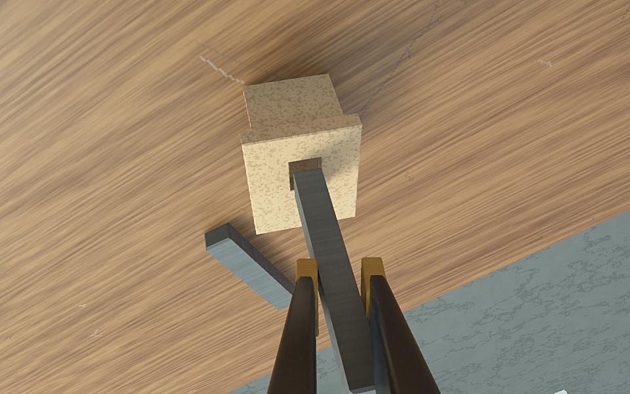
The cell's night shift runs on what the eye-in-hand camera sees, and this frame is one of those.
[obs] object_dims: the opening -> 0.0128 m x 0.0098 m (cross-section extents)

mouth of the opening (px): (305, 174)
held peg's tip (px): (307, 180)
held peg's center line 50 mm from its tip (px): (349, 332)
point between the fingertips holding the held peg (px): (339, 278)
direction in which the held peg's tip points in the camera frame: [-0.21, -0.76, 0.62]
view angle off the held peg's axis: 50°
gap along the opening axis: 2.0 mm
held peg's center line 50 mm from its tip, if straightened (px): (349, 332)
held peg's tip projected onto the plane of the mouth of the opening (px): (305, 176)

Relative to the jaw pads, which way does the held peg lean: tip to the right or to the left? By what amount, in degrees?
left, 11°

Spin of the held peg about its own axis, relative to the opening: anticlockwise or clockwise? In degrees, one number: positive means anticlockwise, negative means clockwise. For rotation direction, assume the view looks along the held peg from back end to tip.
0

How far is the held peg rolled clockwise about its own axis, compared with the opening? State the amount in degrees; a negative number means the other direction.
0

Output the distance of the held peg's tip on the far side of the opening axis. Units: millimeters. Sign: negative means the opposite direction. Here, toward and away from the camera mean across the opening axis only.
0.7

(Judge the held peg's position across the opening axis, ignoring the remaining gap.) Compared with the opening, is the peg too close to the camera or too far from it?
Too far

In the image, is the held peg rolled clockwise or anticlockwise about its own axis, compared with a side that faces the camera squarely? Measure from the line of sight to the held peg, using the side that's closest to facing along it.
clockwise

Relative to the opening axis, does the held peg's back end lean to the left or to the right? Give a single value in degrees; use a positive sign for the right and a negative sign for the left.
0
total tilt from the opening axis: 0°
